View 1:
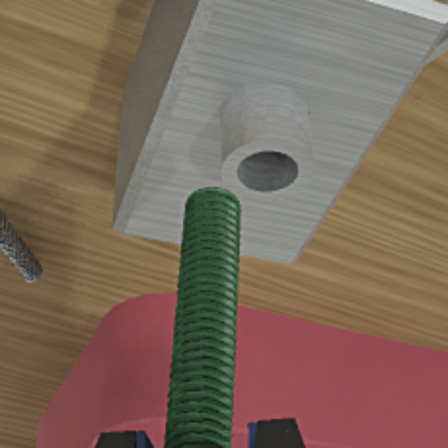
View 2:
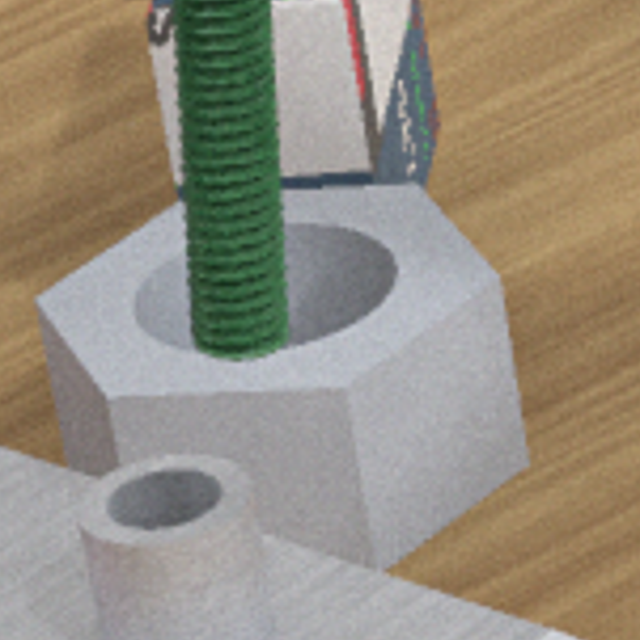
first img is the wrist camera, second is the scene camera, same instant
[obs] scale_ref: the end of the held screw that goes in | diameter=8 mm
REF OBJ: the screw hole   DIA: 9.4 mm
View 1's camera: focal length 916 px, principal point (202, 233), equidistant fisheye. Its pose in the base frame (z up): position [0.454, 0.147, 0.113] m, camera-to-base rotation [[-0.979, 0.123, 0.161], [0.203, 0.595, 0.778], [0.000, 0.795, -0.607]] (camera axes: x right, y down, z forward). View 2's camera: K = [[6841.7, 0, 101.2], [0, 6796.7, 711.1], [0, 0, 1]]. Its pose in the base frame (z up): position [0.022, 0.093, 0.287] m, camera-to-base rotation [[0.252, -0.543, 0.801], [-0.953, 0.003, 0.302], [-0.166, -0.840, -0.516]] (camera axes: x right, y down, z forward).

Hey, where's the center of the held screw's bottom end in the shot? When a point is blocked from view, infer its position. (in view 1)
(213, 205)
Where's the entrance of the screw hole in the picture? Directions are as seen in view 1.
(267, 171)
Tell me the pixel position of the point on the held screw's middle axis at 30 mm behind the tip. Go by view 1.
(201, 386)
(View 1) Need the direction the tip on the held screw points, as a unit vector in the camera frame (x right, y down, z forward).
[0.05, -0.73, 0.68]
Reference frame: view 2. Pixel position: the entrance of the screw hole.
(164, 498)
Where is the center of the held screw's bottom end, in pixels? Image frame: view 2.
(240, 339)
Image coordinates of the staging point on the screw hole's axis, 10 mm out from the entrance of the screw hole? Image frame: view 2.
(143, 390)
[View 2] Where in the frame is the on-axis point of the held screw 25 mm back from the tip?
(224, 54)
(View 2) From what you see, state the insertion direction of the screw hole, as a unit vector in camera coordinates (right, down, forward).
[0.17, 0.84, 0.52]
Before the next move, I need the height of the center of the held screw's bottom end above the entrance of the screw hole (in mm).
10.3 mm
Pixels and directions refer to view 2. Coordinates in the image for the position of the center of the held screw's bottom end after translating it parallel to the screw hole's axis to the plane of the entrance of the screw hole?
(260, 451)
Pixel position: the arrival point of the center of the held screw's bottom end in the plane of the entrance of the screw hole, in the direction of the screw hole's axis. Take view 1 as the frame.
(212, 151)
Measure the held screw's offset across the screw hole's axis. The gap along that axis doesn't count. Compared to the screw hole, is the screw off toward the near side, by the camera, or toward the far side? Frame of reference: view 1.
Toward the near side, 5.0 mm.
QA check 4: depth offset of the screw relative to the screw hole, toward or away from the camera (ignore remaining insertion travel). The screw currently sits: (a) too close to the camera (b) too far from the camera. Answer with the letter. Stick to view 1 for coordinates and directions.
a
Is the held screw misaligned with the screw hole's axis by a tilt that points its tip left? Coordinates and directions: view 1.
No
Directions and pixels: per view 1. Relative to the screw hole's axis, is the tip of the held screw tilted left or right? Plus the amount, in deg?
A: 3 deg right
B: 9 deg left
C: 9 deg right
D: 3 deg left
A
